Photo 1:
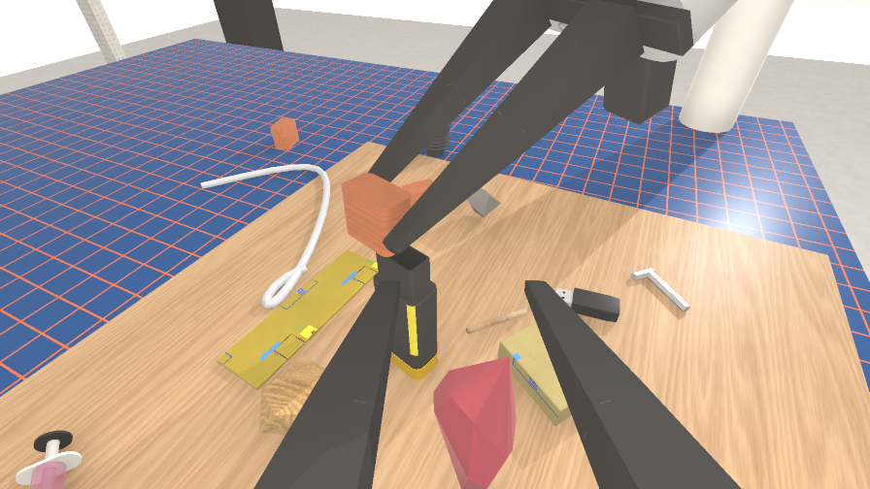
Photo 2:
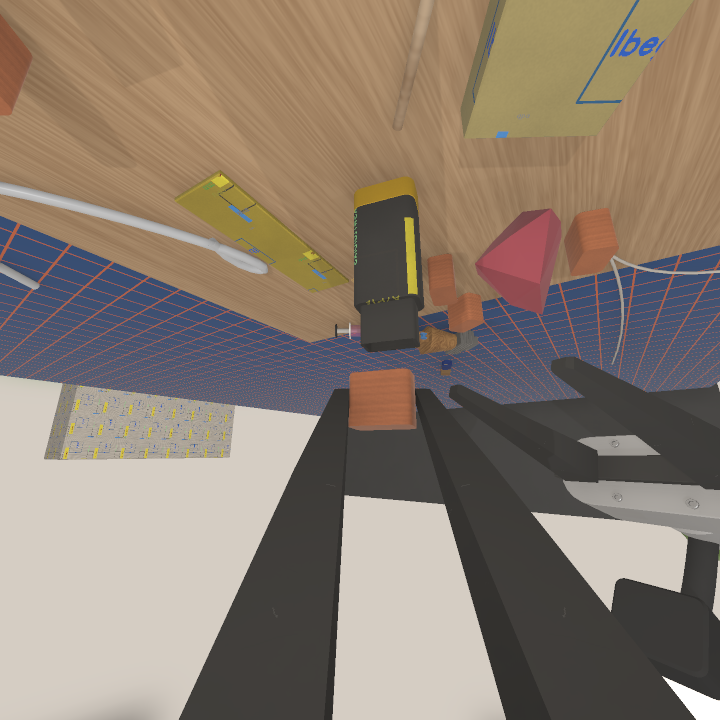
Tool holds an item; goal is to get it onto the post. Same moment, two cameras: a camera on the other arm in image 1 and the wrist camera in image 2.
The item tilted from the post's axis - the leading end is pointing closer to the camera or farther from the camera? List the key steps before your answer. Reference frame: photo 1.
If it were straight, the item would be seen about 52° from end-on
It's seen about 53° from end-on
Its tail end leans 53 - 52 = 1° farther from the camera, so its leading end points closer to the camera
So: closer
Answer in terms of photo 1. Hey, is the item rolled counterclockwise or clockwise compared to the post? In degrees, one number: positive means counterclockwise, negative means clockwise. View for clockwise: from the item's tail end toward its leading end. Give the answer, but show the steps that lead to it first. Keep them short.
Across its leading end, its midline runs from [364, 245] to [392, 229]
Matched to the post, that would run from [364, 245] to [392, 228]
So it's rolled about 0°
So: 0
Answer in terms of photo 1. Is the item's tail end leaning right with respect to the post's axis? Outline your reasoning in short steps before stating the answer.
Leading end at [378, 236]
20 mm back along its center line: [376, 200]
If it were straight, that would be at [374, 201]
The difference has a component of 1.9 px right
At about 2.3 px/mm, that's 1.9 / 2.3 = 0.8 mm
Its tail end leans asin(0.8 / 20) = 2° that way, so its leading end points left
So: yes
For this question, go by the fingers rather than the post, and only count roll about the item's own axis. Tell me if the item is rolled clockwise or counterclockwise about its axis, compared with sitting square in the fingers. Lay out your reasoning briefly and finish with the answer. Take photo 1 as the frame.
Across its leading end, its midline runs from [364, 245] to [392, 229]
Square in the fingers, that would run from [361, 242] to [396, 231]
So it's rolled about 19° counterclockwise
So: counterclockwise
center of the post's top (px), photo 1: [402, 253]
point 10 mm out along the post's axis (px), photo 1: [400, 238]
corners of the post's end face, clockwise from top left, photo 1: [373, 249], [393, 236], [431, 258], [411, 273]
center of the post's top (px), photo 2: [390, 345]
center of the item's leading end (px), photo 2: [382, 375]
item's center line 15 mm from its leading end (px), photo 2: [382, 405]
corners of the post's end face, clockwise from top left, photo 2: [359, 344], [415, 337], [420, 347], [368, 352]
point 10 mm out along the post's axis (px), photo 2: [391, 366]
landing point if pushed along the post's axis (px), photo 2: [381, 351]
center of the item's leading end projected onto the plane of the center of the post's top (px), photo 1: [381, 256]
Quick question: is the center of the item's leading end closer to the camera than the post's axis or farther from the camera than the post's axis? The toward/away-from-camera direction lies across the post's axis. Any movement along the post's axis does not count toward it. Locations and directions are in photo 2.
farther
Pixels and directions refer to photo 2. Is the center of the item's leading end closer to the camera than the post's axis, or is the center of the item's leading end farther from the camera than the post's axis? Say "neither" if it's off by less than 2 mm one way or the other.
farther
